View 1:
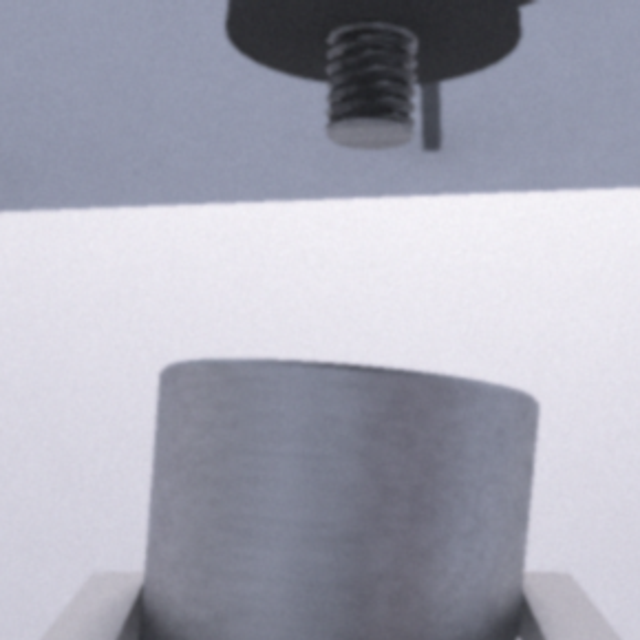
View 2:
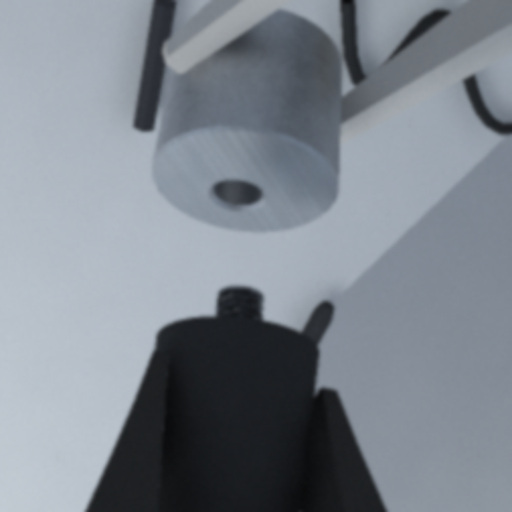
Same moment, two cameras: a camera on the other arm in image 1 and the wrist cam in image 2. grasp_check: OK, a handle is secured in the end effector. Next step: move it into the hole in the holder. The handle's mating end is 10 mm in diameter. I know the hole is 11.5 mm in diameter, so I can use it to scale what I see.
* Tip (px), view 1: (369, 137)
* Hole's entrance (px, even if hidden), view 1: (324, 386)
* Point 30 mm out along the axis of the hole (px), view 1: (347, 122)
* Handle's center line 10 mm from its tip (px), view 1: (372, 44)
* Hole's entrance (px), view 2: (237, 196)
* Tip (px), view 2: (240, 294)
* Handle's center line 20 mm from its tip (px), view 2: (233, 396)
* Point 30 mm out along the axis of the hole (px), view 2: (222, 320)
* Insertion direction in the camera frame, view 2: [0.13, -0.75, 0.65]
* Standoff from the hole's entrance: 27 mm
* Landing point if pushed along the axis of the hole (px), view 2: (252, 183)
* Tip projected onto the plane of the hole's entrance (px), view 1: (348, 383)
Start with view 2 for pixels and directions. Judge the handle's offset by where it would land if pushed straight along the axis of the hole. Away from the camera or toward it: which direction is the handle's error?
Toward the camera.
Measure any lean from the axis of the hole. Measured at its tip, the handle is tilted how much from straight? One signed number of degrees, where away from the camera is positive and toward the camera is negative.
-3°
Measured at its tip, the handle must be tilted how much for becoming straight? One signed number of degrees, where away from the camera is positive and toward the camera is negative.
+3°
